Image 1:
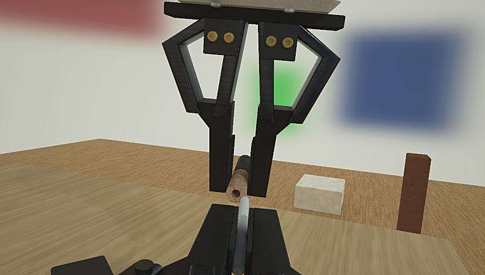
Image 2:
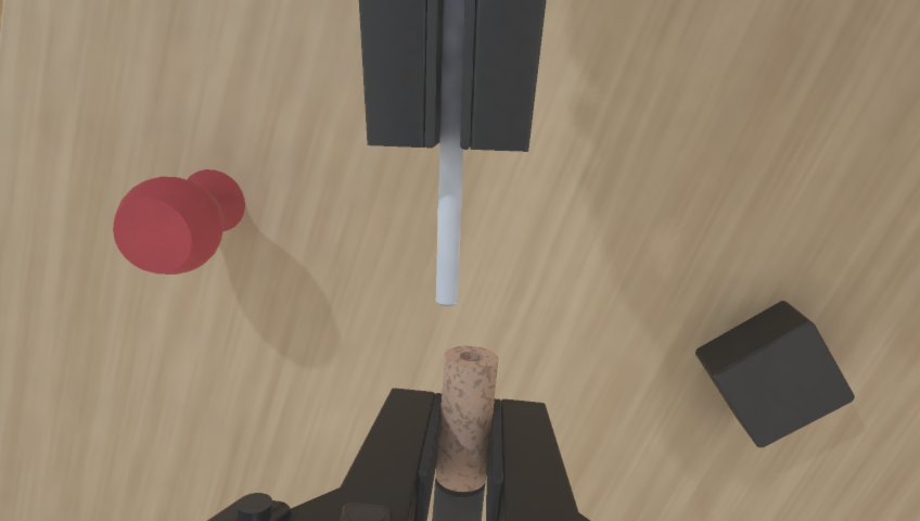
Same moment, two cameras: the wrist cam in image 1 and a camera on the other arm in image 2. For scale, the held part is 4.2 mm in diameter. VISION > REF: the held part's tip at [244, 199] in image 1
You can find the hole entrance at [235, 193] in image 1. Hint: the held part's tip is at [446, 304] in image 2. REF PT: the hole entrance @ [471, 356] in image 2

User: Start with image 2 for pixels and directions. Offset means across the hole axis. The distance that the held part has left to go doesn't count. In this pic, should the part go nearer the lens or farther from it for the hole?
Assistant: Farther
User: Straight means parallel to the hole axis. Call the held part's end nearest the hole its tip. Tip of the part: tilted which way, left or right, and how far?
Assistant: 3° to the right
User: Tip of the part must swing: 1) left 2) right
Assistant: 1
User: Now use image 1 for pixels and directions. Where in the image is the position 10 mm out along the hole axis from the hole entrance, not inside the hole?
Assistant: [233, 201]
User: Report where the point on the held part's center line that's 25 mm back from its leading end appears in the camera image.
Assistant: [242, 224]
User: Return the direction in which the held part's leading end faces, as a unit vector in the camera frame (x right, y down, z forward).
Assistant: [0.04, -0.22, 0.97]
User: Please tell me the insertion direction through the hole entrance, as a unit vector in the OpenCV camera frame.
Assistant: [0.09, -0.22, 0.97]
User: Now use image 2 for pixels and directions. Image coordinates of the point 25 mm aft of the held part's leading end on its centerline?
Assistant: [450, 170]
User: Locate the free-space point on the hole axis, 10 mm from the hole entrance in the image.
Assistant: [476, 308]
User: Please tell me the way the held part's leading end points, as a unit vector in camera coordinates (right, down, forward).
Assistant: [-0.03, 0.96, 0.26]
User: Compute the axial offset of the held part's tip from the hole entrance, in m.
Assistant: 0.0110
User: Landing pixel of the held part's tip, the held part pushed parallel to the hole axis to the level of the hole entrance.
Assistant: [442, 357]
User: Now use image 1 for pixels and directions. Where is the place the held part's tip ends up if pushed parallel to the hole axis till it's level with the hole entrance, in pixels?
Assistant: [246, 191]
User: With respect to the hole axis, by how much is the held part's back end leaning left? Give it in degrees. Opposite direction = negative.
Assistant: -3
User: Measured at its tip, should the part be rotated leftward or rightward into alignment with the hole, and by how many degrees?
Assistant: Rightward, 3°
